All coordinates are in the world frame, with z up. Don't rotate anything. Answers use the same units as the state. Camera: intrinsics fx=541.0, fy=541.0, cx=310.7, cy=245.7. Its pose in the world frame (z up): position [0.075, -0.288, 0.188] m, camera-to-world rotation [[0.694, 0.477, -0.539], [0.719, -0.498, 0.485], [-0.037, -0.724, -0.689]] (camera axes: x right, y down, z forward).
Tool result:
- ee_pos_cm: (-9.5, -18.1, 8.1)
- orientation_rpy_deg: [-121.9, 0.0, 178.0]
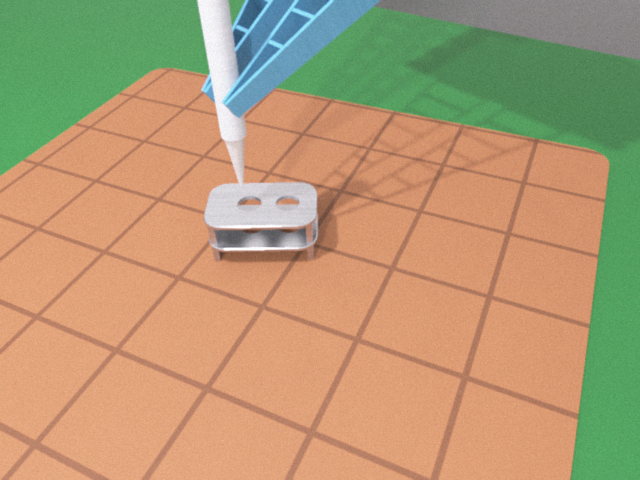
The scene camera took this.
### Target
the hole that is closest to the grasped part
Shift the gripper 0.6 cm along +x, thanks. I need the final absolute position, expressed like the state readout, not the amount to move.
(-8.9, -18.1, 8.1)
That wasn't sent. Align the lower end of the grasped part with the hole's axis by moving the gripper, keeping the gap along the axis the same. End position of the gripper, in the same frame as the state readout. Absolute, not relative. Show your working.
Now at (-9.5, -18.1, 8.1)
Move by (0.0, 0.3, 0.0)
x: -9.5 + 0.0 = -9.5
y: -18.1 + 0.3 = -17.8
z: 8.1 + 0.0 = 8.1
Answer: (-9.5, -17.8, 8.1)
